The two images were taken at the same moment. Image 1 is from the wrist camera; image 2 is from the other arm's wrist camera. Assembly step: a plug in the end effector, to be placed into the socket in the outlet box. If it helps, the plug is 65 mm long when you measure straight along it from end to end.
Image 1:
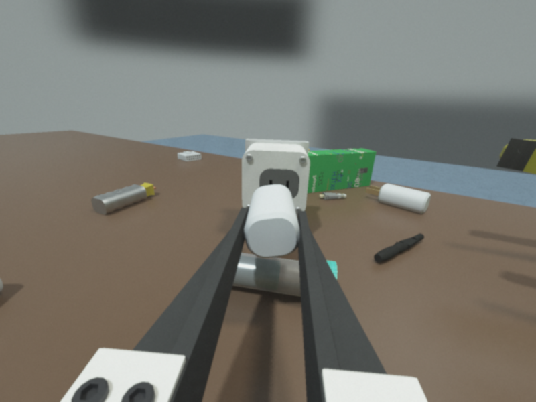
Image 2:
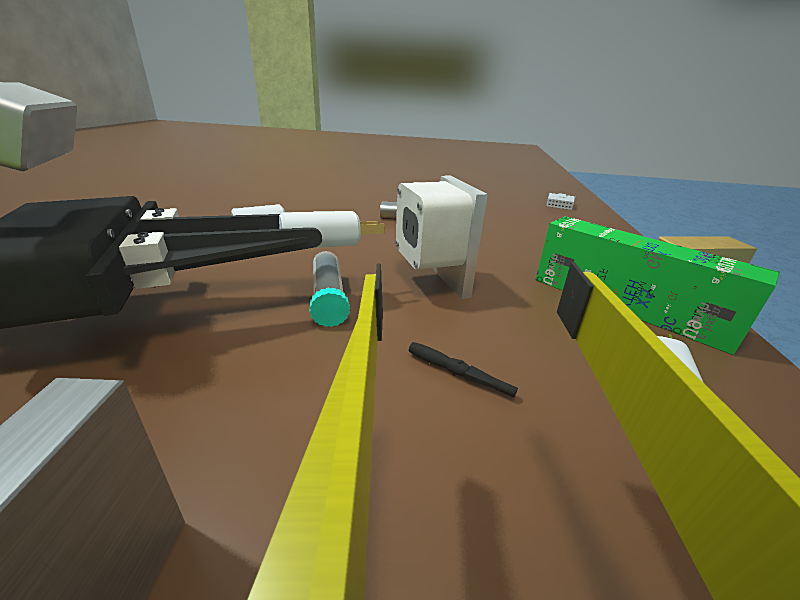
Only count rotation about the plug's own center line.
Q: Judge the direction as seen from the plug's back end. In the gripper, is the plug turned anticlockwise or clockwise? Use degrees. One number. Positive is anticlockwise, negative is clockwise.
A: 10

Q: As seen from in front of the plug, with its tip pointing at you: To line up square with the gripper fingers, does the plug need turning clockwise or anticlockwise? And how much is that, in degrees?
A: anticlockwise, 10 degrees

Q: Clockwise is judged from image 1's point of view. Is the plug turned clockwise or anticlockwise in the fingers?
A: anticlockwise

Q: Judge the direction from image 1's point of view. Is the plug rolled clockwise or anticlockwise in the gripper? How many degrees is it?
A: anticlockwise, 10 degrees
